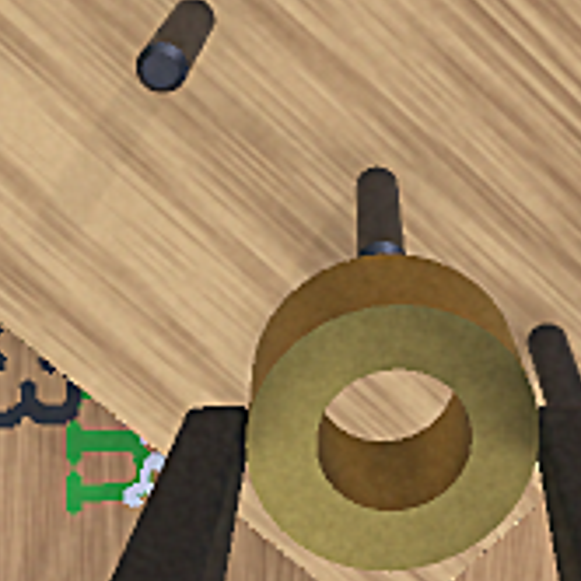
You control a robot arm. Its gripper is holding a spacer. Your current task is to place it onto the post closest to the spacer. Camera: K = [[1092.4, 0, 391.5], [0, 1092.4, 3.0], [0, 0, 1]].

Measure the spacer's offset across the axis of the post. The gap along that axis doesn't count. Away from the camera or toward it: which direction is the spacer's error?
Away from the camera.
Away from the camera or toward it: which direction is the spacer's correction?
Toward the camera.
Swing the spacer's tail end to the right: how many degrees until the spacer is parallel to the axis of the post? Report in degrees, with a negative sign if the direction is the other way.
-3
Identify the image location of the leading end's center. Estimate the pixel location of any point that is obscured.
(385, 377)
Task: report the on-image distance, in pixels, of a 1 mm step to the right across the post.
8.0
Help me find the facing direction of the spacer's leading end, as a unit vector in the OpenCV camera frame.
[-0.08, -0.20, 0.98]
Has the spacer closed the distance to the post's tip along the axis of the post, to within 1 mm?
No
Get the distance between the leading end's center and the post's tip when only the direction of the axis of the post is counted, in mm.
11.8 mm
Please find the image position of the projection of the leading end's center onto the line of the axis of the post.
(384, 313)
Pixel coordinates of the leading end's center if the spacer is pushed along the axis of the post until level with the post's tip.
(382, 326)
